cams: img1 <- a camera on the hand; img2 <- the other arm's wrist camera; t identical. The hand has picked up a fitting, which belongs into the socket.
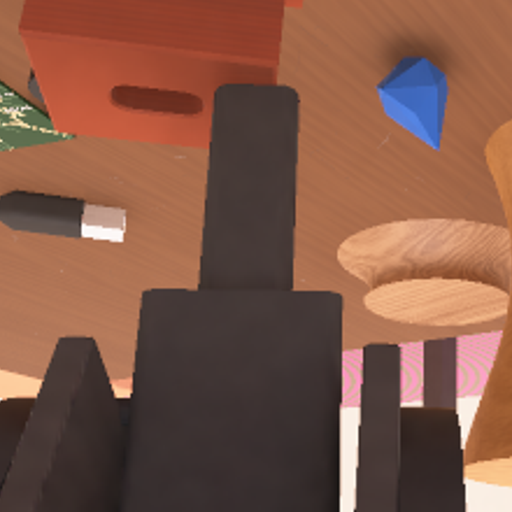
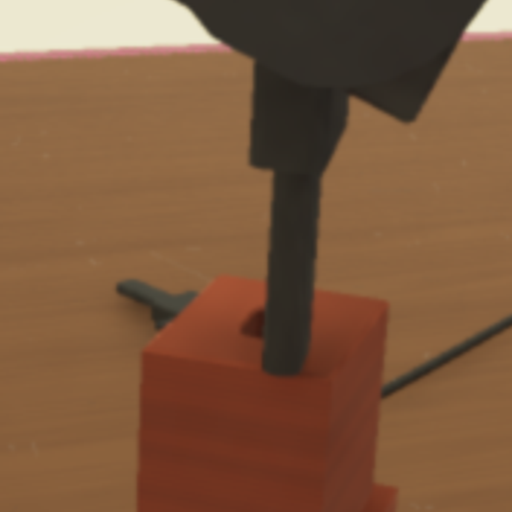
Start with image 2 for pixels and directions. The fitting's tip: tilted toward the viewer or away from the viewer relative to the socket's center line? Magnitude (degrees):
away, 2°

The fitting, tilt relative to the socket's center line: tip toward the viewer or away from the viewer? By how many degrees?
away, 2°

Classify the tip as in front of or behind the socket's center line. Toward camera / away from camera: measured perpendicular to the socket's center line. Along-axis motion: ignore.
in front

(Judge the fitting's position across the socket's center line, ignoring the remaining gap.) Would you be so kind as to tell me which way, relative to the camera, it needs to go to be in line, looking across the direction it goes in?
Away from the camera

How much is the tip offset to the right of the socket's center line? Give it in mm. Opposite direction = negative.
1.4

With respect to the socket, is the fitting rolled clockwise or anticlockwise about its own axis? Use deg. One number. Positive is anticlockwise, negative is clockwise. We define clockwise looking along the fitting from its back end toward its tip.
7

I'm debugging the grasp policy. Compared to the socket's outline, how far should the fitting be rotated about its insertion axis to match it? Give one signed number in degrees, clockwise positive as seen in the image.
7°
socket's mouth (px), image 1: [157, 102]
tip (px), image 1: [257, 94]
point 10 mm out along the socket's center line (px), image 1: [140, 209]
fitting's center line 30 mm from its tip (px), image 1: [235, 465]
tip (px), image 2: [285, 359]
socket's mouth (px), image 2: [271, 321]
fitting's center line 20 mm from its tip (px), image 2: [301, 117]
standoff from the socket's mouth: 0.3 mm
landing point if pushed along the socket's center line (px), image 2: [285, 362]
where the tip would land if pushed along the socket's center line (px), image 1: [257, 91]
